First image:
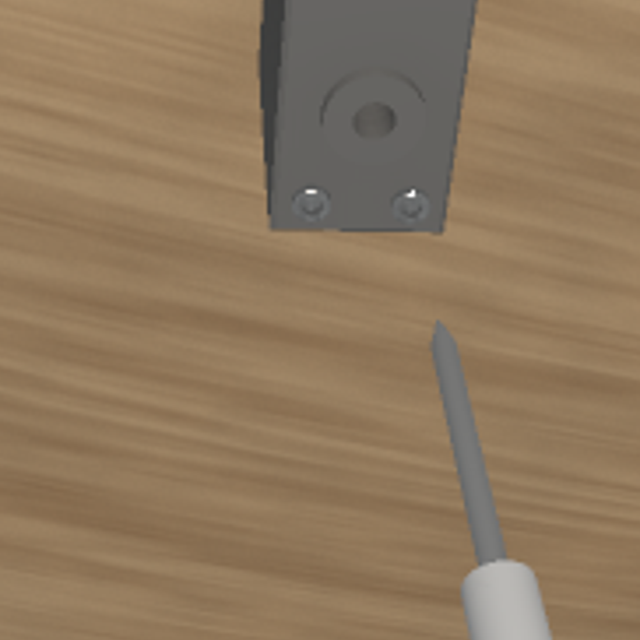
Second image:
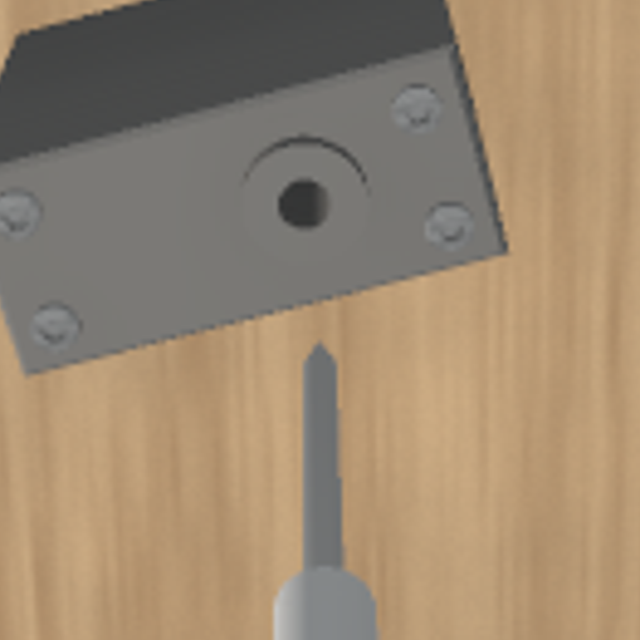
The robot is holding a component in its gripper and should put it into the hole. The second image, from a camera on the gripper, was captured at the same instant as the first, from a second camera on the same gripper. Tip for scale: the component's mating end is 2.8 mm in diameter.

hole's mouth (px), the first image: (374, 121)
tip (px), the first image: (438, 321)
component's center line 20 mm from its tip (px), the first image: (465, 443)
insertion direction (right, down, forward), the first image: [-0.19, -0.54, 0.82]
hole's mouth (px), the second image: (304, 204)
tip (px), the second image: (319, 343)
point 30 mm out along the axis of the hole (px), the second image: (305, 333)
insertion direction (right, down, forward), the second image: [0.01, -0.26, 0.96]
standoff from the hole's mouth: 40 mm
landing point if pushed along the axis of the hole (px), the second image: (316, 171)
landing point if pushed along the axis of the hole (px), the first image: (397, 136)
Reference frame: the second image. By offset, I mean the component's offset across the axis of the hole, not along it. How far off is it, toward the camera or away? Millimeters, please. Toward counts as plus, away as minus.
+4 mm
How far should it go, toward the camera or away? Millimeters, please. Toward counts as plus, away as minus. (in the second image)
-4 mm
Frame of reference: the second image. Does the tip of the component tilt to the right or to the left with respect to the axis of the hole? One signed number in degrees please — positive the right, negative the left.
0
